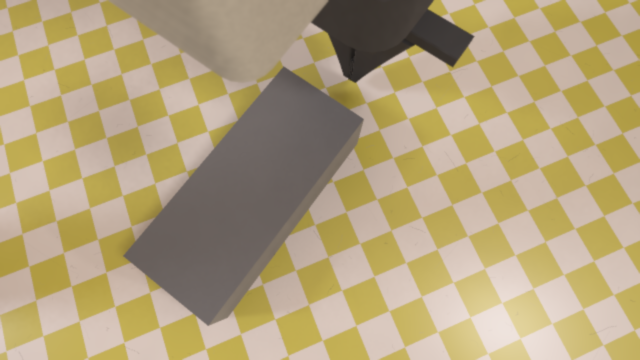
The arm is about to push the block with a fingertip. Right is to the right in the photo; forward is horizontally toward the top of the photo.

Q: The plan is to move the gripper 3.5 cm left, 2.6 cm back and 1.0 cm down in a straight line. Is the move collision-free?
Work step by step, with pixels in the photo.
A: Path of the gripper's tip: [352, 75] to [292, 123]
Height above the table: 1.2 cm to 0.2 cm
After 2.6 cm, a finger hits the block at [334, 99].
Answer: No
